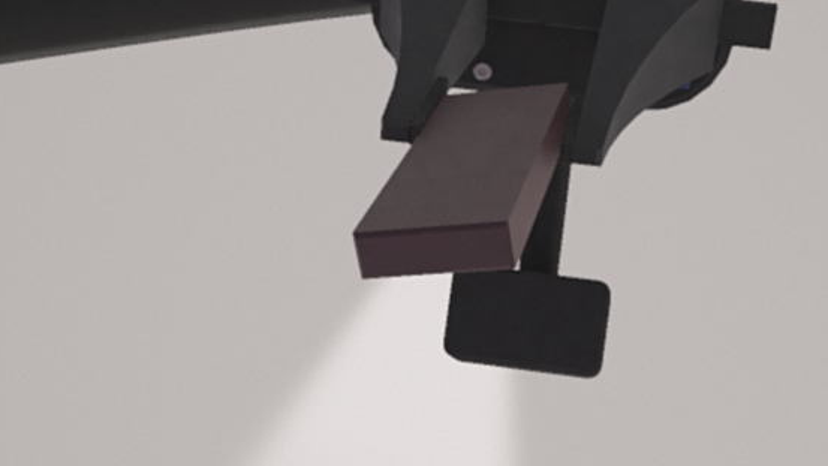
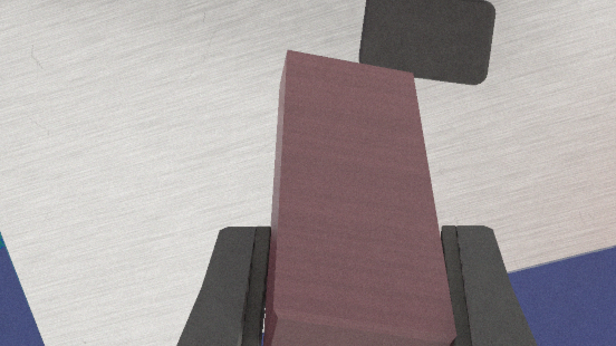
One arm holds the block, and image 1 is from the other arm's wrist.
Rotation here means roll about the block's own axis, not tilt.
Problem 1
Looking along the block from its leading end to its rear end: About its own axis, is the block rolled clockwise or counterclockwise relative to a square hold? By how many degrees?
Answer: 13° counterclockwise
